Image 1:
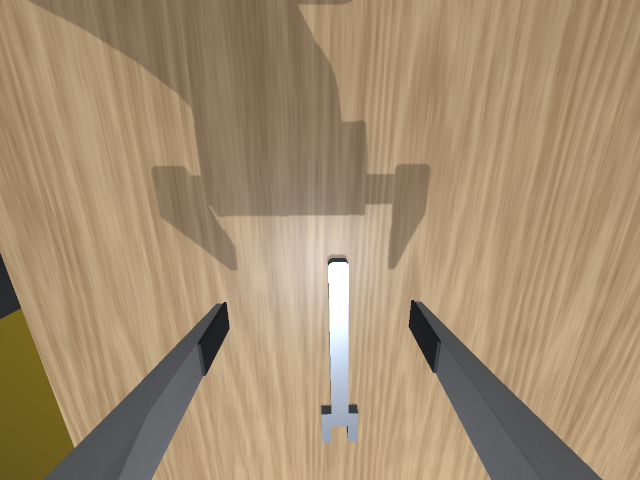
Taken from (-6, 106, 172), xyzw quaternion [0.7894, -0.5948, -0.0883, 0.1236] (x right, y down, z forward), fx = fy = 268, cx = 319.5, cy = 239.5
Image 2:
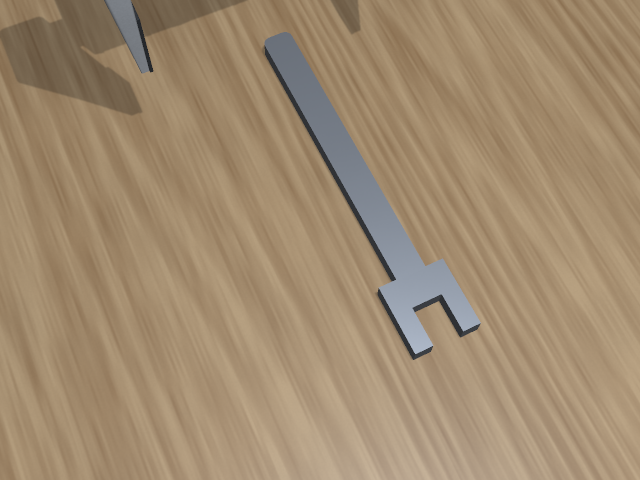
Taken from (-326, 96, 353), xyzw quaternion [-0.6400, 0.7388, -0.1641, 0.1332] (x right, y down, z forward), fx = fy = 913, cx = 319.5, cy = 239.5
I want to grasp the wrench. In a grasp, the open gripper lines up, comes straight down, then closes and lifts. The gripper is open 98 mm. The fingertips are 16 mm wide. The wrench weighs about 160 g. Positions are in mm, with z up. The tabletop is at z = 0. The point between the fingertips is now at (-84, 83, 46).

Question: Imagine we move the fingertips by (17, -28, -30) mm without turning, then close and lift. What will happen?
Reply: The fingers miss it, and close on air.

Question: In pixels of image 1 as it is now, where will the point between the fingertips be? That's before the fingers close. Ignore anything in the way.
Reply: (368, 275)

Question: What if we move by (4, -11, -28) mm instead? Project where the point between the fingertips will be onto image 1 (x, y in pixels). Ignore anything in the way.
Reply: (336, 288)

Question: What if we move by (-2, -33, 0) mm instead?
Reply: (375, 332)

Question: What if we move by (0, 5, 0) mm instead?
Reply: (309, 312)
